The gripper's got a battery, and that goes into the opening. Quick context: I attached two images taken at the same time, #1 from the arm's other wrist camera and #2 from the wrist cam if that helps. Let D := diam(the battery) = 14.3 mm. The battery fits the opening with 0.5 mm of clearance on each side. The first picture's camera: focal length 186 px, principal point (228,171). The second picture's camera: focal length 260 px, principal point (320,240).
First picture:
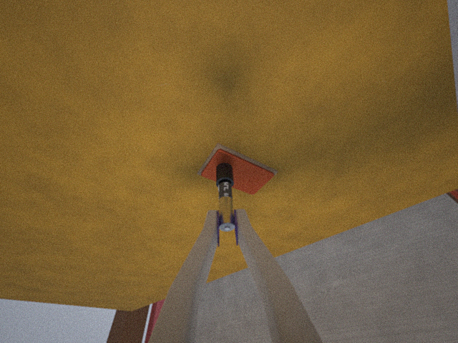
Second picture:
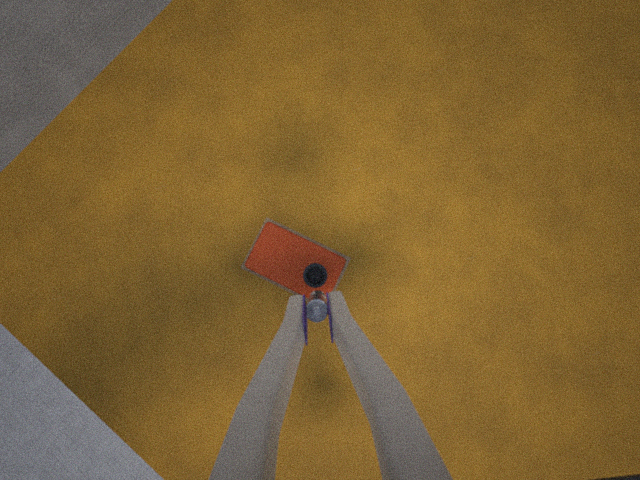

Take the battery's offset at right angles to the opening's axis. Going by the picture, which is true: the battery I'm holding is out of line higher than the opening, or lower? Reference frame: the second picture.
lower
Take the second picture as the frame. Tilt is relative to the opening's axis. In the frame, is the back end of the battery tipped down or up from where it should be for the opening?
down
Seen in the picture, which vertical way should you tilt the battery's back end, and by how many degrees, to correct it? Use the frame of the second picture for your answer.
Up, 2°
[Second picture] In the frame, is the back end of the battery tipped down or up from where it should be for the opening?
down
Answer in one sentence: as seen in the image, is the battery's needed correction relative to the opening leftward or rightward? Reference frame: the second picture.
Its needed correction is leftward.
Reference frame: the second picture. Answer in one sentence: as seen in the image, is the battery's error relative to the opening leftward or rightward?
Its error is rightward.
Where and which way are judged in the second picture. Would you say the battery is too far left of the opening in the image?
No
